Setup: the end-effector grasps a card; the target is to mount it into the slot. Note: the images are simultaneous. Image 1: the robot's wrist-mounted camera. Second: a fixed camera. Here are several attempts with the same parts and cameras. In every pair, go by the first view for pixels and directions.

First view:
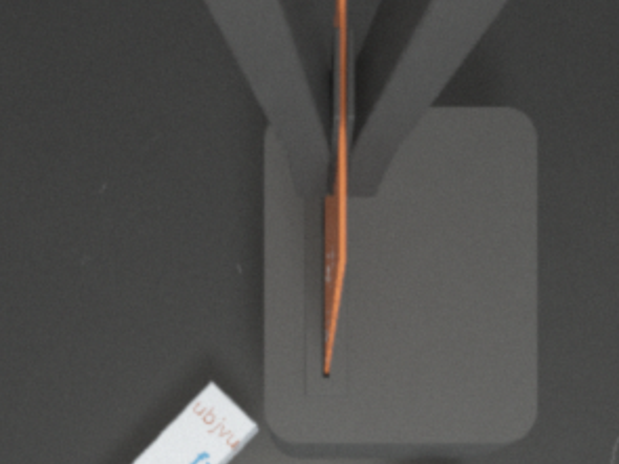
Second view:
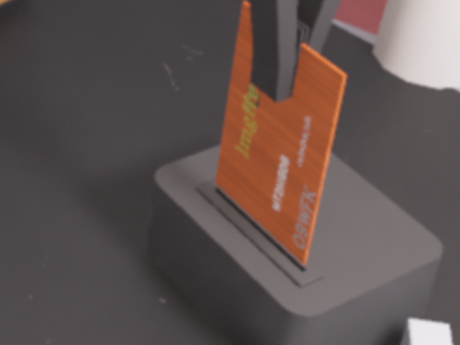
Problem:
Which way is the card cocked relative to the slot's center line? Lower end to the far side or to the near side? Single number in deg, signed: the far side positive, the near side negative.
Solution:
0
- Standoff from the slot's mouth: 3 mm

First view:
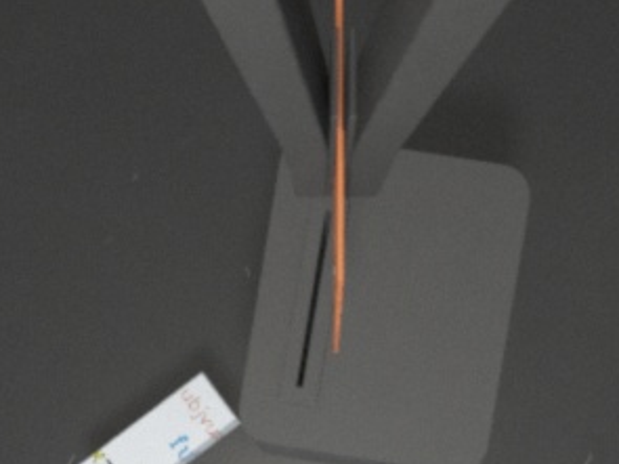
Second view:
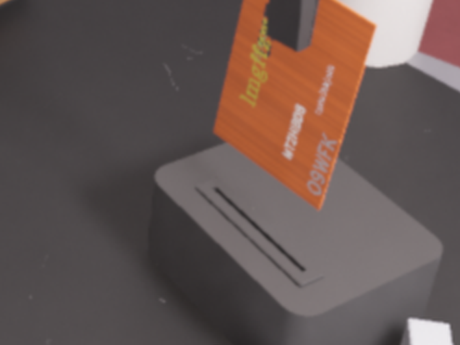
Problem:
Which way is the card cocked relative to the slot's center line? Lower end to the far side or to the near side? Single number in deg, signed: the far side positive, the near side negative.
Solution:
5
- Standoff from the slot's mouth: 22 mm

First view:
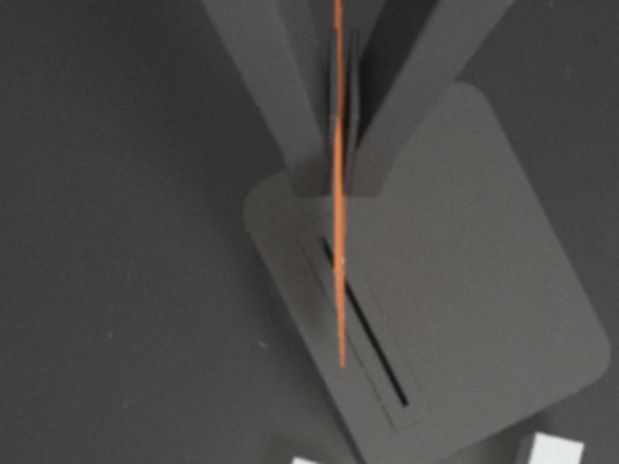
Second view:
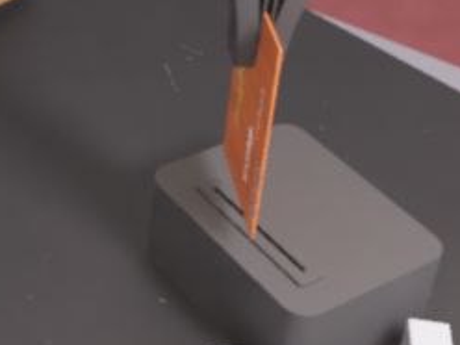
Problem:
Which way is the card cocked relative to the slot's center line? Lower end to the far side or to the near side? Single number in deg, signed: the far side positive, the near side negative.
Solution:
1
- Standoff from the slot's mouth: 8 mm
